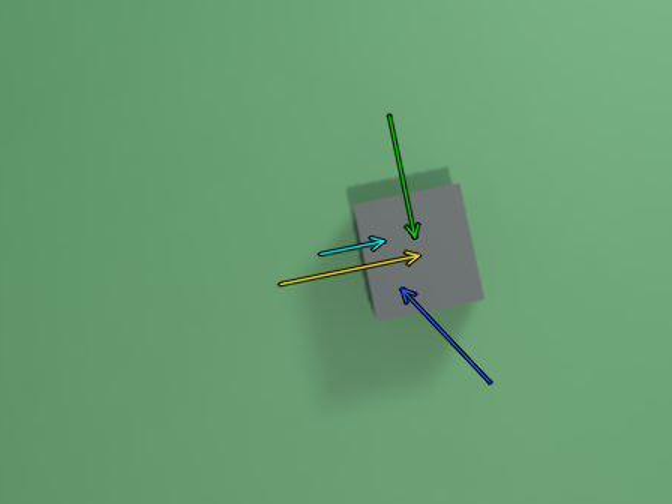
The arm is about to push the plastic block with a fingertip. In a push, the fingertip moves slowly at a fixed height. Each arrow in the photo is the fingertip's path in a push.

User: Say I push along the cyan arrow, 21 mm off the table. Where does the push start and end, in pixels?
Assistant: From (320, 254) to (383, 241)

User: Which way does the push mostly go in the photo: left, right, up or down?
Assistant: right

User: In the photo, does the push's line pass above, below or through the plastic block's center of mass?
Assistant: Above it

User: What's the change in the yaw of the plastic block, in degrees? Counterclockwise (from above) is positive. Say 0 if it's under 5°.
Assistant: -10
